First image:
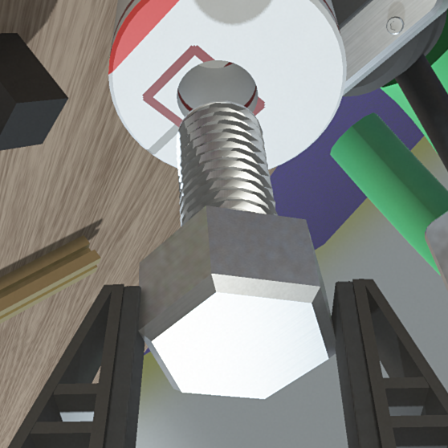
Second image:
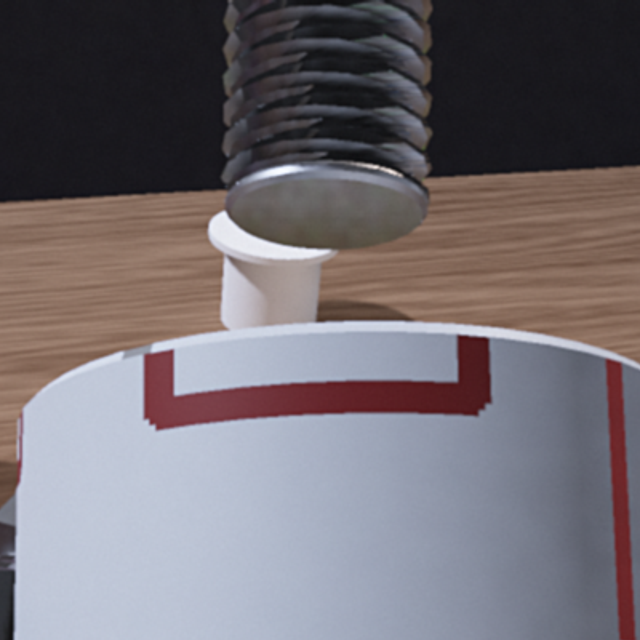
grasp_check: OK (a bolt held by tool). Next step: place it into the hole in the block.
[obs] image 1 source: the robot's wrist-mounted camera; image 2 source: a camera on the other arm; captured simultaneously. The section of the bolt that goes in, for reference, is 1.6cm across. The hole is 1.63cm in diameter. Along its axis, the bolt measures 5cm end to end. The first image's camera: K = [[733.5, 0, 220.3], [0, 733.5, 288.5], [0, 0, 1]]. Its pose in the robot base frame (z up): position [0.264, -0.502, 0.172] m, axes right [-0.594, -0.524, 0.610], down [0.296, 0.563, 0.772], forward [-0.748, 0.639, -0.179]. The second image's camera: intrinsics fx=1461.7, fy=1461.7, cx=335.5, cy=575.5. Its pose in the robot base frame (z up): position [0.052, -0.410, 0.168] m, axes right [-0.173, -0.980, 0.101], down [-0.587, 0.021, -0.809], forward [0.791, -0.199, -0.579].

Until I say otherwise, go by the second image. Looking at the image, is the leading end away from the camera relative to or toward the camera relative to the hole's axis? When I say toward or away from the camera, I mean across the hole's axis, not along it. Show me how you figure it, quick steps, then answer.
The second image: leading end at (326, 216), hole at (304, 424)
The first image: leading end at (219, 135), hole at (217, 97)
Let g be the gap along the axis, d the offset away from the second image's camera, and s the offset to the right in the second image
s ≈ 1.8 mm
In the second image it looks 15.6 mm out along the axis: 0.97 g - 0.26 d = 15.6
In the first image it looks 0.0 mm across the axis (right is positive): -0.71 d + 0.7 s = 0.0
Solving: g = 16.6 mm, d = 1.8 mm
Answer: away

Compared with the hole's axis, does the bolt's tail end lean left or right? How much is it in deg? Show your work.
Leading end at (326, 216)
10 mm back along its center line: (327, 90)
If it were straight, that would be at (324, 92)
The difference has a component of 3.3 px right
At about 13.09 px/mm, that's 3.3 / 13.09 = 0.3 mm
Its tail end leans asin(0.3 / 10) = 2° that way, so its leading end points left
Answer: right, 2°

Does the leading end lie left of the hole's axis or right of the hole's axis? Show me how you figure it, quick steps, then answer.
Leading end at (326, 216), hole at (304, 424)
Gap along the axis ≈ 16.6 mm
Pushed straight in, it lands at (330, 430)
Its miss has a component of 25.3 px right
Scale that way ≈ 13.69 px/mm
Offset = 25.3 / 13.69 = 1.8 mm
Answer: right
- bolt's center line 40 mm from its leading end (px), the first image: (237, 298)
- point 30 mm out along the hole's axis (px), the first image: (221, 193)
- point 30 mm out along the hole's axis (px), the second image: (299, 39)
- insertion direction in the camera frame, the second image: [0.02, 0.99, -0.16]
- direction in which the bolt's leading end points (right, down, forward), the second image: [-0.01, 0.99, -0.13]
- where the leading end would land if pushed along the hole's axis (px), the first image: (217, 85)

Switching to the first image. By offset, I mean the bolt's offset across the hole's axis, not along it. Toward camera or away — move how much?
2.6 mm away from the camera.

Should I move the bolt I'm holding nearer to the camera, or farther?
I should move it farther.
